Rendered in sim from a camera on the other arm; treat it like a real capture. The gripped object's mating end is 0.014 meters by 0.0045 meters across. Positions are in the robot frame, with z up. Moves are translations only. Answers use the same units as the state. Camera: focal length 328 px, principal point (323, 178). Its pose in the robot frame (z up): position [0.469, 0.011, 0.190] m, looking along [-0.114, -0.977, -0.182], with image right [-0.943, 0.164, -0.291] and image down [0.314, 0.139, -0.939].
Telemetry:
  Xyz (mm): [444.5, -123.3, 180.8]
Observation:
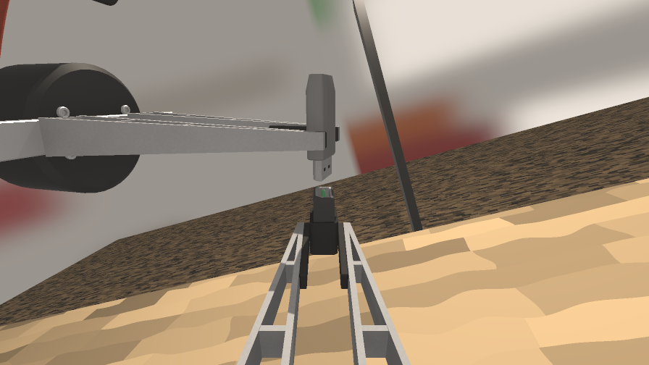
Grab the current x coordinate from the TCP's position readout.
444.5 mm
